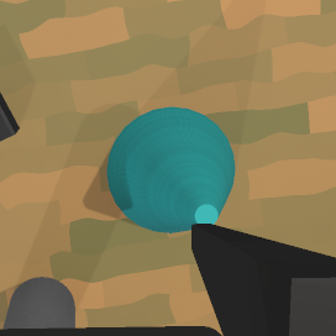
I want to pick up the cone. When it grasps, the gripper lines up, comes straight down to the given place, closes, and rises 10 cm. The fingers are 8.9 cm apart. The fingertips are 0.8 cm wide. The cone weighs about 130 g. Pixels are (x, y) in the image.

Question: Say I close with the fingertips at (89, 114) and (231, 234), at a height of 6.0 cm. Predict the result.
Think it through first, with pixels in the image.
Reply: Way in: clear.
The fingers overlap it by 2.1 cm from their tips.
Width at the pads: 2.6 cm
Once gripped, the pads press on it about 20° from head-on.
Weight: about 130 g
Center of mass: (179, 181), 0.1 cm horizontally from the middle of where it's gripped
The pads can hold that.
Answer: It's held firmly, and lifts cleanly.
